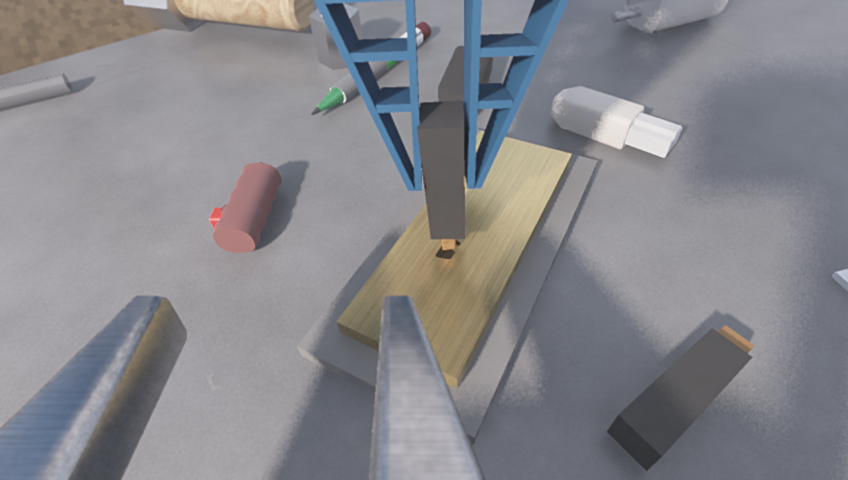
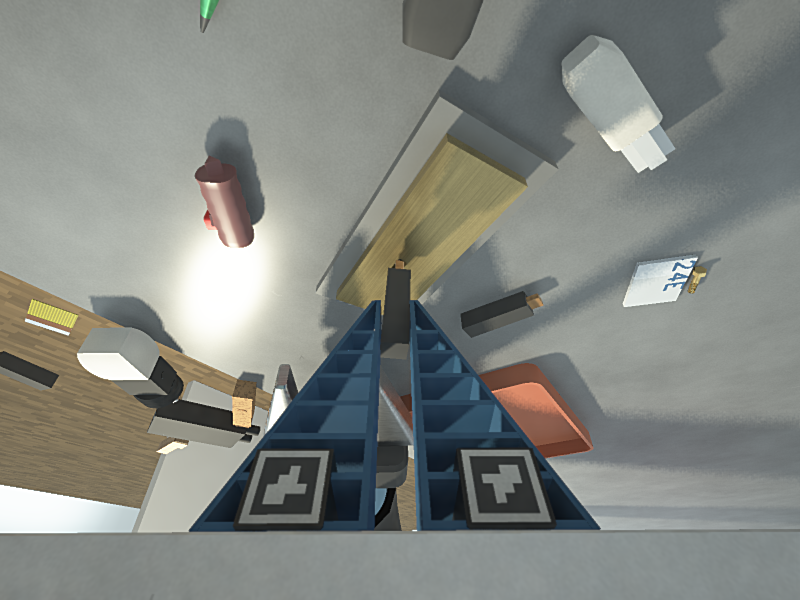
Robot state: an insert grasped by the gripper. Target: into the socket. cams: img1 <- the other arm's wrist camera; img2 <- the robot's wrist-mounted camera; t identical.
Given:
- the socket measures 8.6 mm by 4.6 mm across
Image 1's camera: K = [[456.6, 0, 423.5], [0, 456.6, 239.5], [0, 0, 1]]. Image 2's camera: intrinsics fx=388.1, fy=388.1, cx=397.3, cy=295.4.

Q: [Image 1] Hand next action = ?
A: Tilt the insert's tail end 2 degrees right, pivoting on its tip. Roll it 25 degrees clockwise, as seen from its tail end. Shift the insert 2 mm toward the camera. Then slide it straight in.
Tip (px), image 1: (449, 240)
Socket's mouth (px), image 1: (448, 248)
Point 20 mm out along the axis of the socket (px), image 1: (448, 195)
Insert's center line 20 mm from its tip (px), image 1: (445, 187)
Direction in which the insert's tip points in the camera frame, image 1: [0.08, 0.67, 0.74]
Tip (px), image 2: (399, 266)
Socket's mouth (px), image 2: (398, 266)
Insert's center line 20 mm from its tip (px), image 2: (396, 304)
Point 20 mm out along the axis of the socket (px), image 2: (398, 303)
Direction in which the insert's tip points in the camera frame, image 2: [0.05, -0.78, 0.63]
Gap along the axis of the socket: 2 mm
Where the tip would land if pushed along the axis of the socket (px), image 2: (399, 263)
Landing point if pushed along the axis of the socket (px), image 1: (449, 244)
